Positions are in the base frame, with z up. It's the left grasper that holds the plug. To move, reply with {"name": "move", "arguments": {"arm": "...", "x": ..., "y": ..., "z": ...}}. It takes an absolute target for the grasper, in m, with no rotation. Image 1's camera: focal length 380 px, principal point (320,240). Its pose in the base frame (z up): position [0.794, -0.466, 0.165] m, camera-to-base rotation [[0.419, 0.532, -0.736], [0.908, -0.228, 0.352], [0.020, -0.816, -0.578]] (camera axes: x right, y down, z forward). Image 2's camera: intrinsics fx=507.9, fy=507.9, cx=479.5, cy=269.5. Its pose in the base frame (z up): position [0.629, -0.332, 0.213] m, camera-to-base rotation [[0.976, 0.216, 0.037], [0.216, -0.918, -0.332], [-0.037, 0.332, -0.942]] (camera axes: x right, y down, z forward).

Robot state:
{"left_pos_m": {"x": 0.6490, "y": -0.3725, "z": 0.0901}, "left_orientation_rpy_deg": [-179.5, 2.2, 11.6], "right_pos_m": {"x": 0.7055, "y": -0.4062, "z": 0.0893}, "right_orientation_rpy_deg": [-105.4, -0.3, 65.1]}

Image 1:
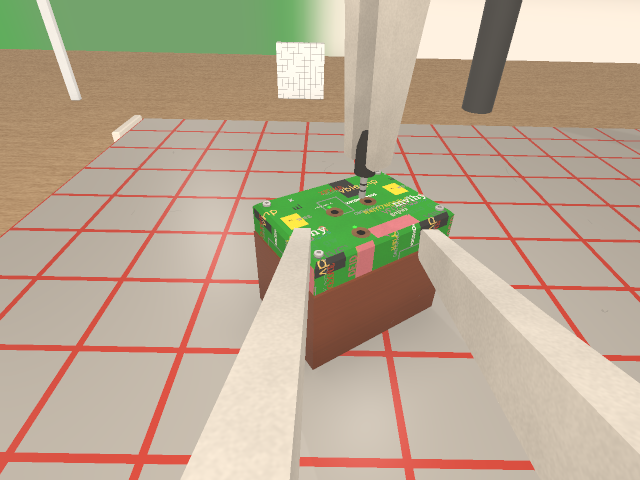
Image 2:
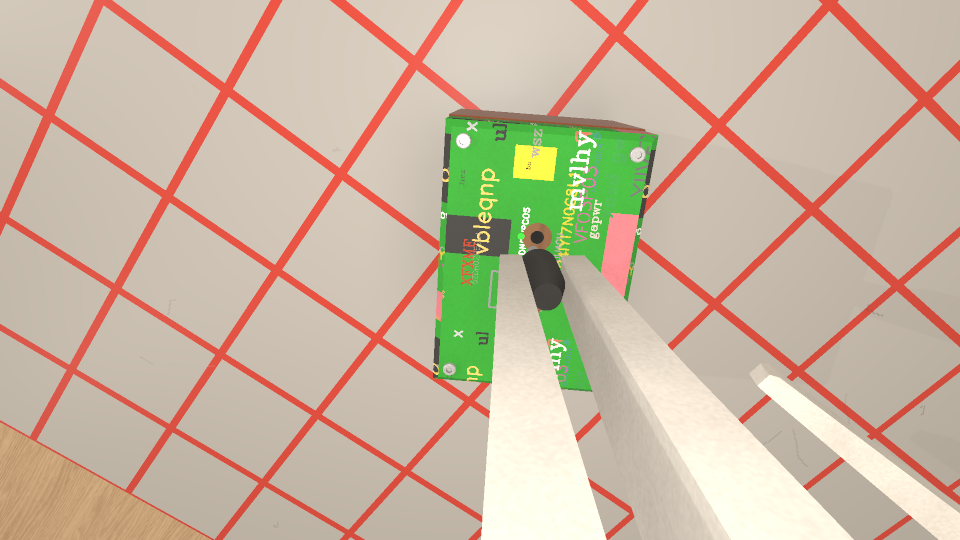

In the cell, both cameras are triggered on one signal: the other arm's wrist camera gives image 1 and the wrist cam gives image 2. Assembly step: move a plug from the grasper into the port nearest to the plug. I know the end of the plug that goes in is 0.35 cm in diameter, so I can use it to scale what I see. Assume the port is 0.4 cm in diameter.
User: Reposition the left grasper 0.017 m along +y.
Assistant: {"name": "move", "arguments": {"arm": "left", "x": 0.6490, "y": -0.3555, "z": 0.0901}}

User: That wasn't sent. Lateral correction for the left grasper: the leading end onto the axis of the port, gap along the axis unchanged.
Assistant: {"name": "move", "arguments": {"arm": "left", "x": 0.6496, "y": -0.3688, "z": 0.0901}}

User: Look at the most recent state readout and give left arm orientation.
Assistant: [-179.5, 2.2, 11.6]
